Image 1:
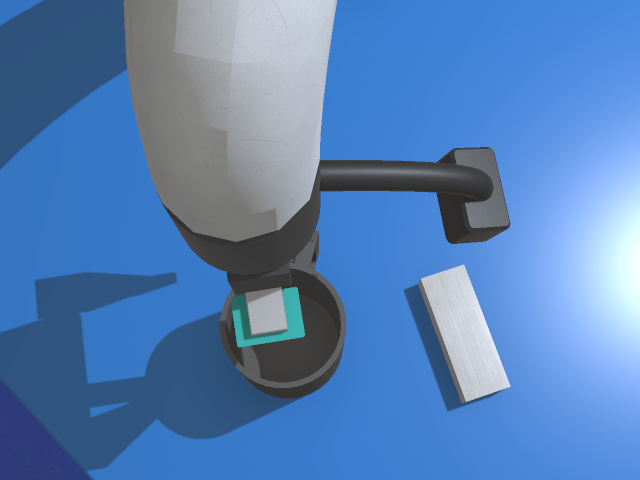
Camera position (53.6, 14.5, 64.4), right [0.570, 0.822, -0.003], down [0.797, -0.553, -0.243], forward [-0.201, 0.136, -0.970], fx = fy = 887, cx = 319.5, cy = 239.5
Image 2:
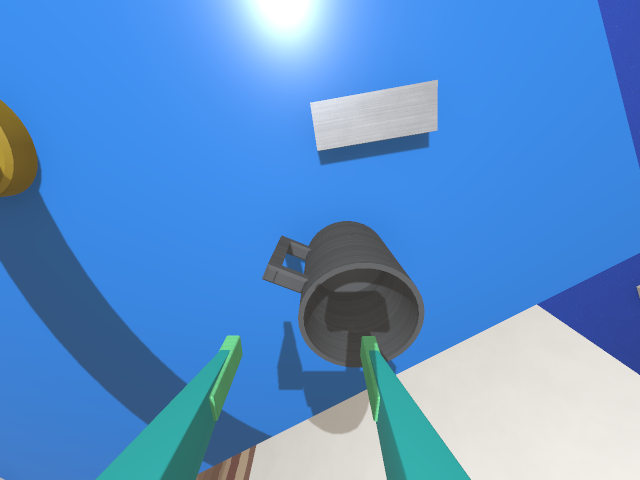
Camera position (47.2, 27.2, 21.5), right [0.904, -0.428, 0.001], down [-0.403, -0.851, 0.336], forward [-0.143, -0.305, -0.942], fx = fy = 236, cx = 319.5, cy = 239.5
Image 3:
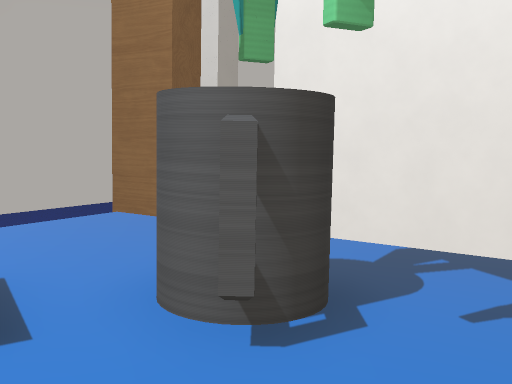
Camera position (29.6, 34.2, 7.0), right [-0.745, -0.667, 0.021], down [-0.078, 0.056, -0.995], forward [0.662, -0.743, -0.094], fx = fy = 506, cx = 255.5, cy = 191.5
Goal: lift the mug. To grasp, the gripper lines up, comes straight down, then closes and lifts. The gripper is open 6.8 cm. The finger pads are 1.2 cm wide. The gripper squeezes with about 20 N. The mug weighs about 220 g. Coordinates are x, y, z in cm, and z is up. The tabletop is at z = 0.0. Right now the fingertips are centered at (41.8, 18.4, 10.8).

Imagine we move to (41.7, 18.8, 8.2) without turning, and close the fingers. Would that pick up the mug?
Yes
